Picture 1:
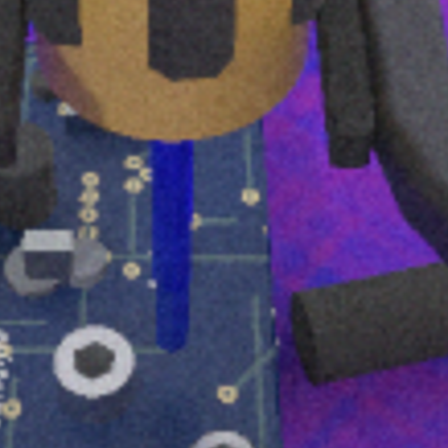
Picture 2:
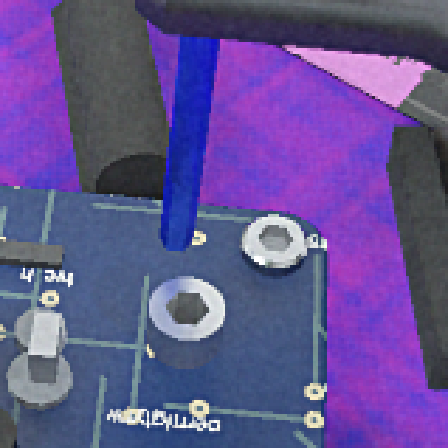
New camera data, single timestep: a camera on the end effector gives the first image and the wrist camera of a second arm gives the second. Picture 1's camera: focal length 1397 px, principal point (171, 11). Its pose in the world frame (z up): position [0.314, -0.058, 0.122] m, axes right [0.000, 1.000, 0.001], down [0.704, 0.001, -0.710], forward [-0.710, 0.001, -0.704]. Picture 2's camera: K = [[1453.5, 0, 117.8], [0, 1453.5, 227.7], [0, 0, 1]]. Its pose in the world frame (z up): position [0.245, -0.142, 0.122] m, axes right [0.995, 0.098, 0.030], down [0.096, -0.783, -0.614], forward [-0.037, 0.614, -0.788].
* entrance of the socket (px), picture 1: (94, 360)
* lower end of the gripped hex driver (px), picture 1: (171, 338)
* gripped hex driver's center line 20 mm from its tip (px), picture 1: (171, 204)
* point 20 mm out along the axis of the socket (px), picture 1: (84, 226)
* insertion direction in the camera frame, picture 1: [0.00, 0.71, 0.70]
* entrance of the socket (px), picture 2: (187, 308)
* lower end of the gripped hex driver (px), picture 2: (176, 240)
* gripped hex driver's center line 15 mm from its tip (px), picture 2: (188, 135)
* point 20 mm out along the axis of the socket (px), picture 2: (203, 168)
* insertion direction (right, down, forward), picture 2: [-0.03, 0.61, 0.79]
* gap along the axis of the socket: 1.0 mm
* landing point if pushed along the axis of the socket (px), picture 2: (175, 246)
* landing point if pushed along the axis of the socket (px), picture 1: (171, 345)

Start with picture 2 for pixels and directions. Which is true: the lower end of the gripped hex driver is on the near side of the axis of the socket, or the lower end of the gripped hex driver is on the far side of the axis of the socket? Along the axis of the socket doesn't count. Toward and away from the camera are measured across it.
far side

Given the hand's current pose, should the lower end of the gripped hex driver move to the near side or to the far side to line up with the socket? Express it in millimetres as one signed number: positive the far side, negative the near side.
-7.0

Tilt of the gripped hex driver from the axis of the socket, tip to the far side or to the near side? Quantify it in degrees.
0 degrees

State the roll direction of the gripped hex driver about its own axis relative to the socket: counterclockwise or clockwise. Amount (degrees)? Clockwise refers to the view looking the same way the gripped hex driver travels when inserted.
0 degrees

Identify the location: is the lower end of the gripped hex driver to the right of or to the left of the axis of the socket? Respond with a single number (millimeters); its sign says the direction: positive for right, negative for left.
-1.7

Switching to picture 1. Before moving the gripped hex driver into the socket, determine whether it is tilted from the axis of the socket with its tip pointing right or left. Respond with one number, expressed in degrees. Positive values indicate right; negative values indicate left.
0
